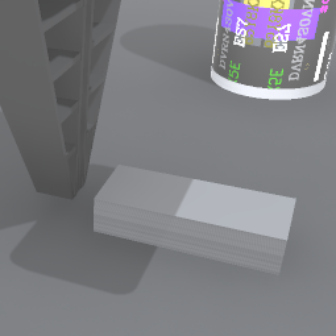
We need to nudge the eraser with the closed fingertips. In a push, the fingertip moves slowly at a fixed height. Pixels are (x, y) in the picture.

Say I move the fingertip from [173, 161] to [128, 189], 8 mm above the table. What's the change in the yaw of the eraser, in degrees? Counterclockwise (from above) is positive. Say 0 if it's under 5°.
24
